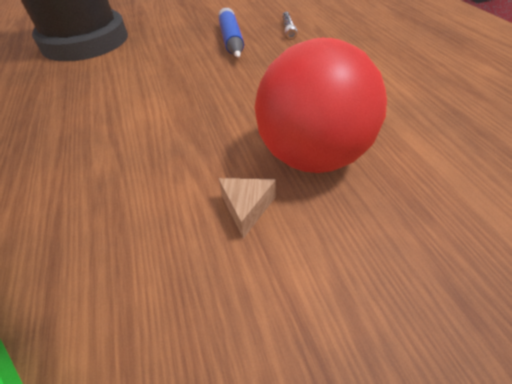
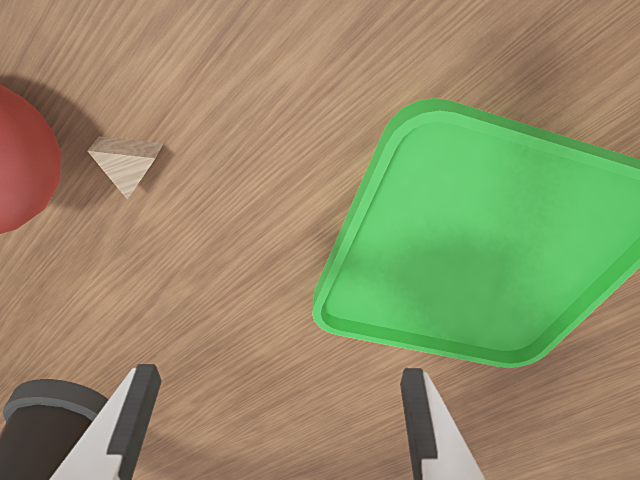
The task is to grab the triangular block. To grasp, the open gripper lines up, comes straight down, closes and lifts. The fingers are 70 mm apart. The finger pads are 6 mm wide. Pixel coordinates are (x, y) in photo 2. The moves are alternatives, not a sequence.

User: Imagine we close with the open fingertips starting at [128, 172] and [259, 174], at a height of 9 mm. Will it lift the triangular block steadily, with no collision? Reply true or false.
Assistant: false

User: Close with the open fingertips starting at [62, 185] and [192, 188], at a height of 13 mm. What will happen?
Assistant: A finger hits the ball on the way in.
